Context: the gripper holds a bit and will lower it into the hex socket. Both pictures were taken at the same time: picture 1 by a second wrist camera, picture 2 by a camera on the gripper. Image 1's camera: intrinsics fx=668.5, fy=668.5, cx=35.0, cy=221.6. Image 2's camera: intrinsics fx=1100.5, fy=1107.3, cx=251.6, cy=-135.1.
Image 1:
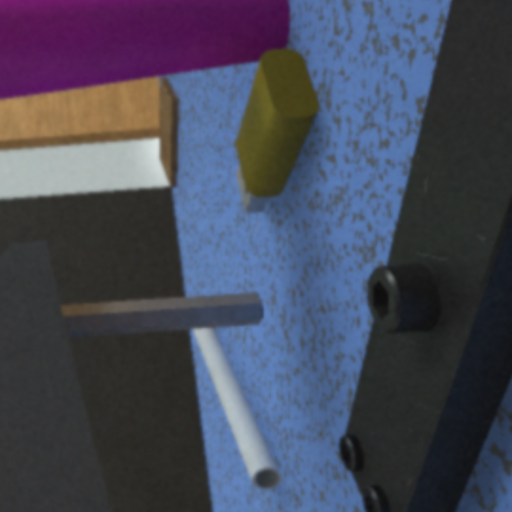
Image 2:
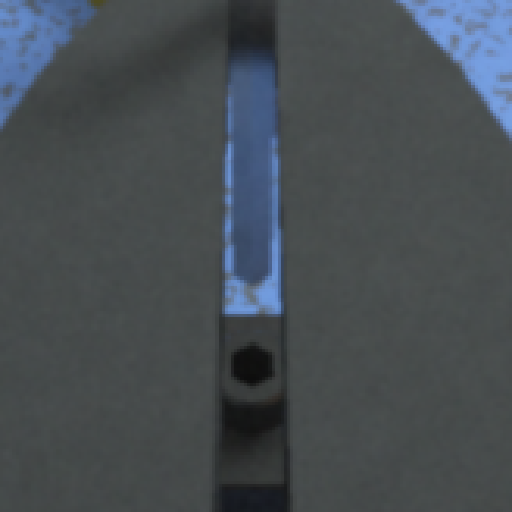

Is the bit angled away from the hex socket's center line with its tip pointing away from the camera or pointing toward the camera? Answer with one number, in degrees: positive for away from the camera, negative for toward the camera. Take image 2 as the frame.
0
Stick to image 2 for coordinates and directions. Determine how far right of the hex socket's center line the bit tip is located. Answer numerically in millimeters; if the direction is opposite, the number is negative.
0.0
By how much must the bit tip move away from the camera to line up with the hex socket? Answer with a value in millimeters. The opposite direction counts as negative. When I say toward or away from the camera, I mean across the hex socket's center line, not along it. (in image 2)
0.1
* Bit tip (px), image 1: (259, 308)
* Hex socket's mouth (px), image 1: (380, 299)
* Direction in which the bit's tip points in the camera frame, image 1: [1.00, -0.07, -0.05]
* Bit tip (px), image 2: (252, 268)
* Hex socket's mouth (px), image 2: (252, 365)
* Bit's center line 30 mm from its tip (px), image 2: (252, 20)
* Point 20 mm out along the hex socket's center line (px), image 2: (252, 232)
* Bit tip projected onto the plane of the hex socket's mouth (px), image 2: (252, 365)
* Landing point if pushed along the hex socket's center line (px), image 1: (380, 300)
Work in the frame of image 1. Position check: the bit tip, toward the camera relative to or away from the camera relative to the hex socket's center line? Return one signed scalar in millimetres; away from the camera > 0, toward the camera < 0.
-0.1
